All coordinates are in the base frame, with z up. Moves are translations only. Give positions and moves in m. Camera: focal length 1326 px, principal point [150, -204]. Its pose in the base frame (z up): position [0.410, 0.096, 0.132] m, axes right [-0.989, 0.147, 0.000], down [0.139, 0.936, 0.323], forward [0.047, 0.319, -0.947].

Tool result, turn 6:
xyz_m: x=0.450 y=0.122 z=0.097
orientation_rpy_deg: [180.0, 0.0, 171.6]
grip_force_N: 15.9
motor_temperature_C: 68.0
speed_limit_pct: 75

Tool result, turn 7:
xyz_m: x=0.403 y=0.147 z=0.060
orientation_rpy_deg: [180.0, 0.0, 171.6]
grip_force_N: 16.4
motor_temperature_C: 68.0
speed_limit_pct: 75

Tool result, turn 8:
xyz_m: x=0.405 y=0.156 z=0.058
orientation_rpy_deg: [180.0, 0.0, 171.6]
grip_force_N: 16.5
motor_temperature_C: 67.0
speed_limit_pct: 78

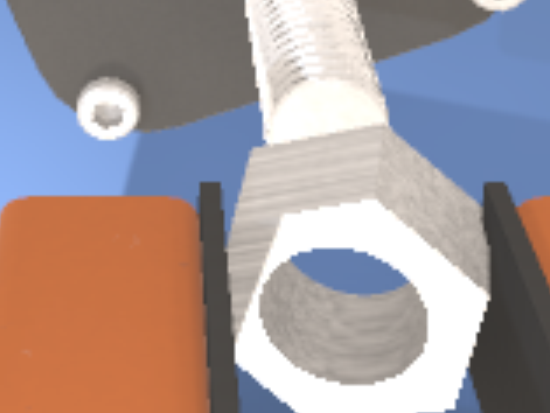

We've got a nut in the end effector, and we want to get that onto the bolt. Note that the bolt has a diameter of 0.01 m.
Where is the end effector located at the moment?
x=0.405 y=0.156 z=0.058

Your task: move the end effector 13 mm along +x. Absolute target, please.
x=0.418 y=0.156 z=0.058
